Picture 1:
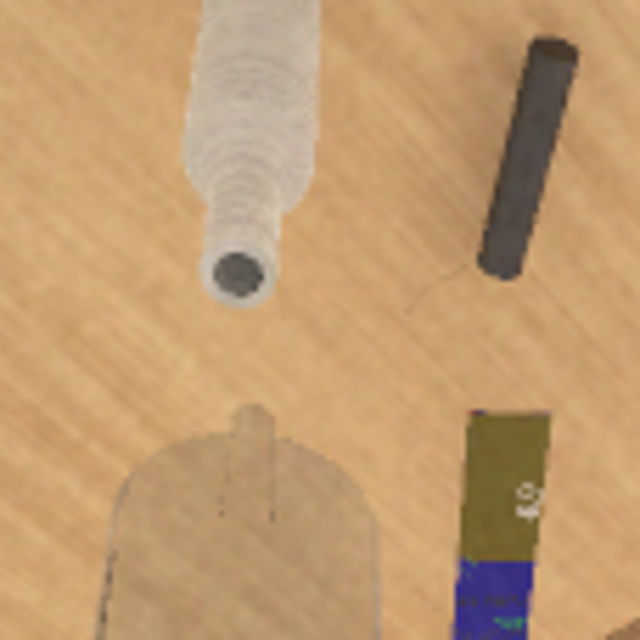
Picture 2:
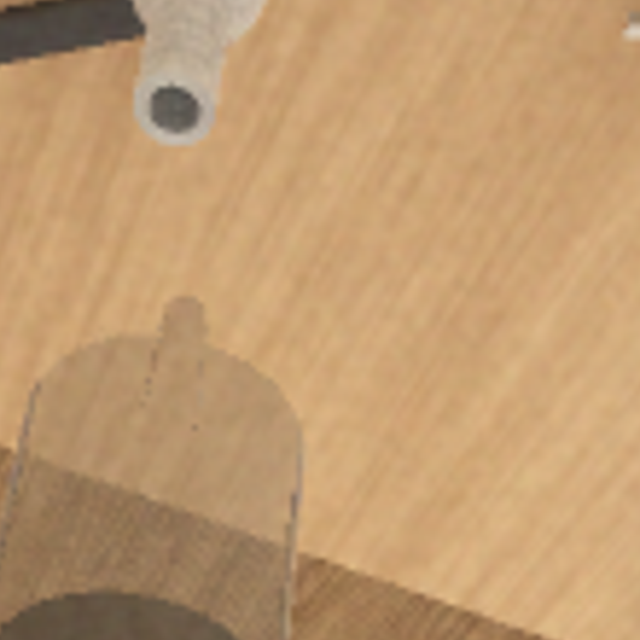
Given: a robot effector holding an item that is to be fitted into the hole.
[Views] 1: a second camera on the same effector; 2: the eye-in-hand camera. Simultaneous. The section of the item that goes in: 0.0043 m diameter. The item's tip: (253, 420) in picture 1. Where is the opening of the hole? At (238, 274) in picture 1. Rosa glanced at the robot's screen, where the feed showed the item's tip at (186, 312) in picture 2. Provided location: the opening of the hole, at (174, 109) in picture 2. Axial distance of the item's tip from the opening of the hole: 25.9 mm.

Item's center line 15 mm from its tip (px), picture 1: (245, 538)
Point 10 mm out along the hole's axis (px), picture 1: (232, 335)
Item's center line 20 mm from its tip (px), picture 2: (158, 489)
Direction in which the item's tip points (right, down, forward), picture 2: [0.03, -0.80, 0.60]
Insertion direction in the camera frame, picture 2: [0.02, -0.79, 0.61]
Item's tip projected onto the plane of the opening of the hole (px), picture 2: (214, 125)
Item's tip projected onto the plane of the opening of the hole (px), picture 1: (265, 250)
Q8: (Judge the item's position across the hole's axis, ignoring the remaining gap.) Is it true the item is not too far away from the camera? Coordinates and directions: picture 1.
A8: Yes
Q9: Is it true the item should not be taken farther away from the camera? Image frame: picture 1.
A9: No
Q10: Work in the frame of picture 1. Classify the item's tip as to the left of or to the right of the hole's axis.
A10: Right
